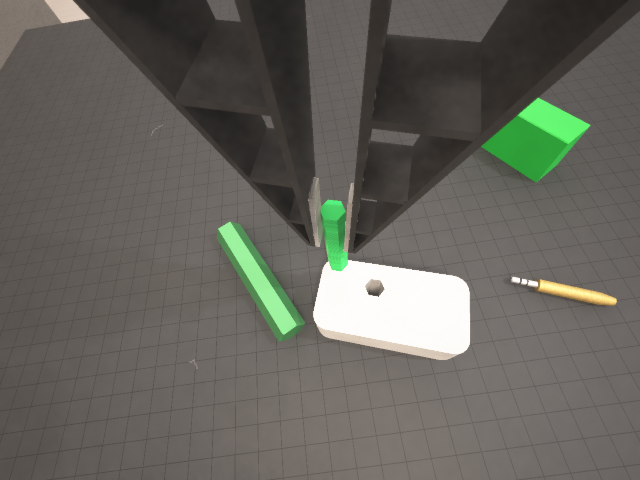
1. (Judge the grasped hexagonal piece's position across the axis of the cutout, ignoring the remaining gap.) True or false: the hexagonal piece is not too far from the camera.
False

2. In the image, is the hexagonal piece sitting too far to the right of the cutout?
No
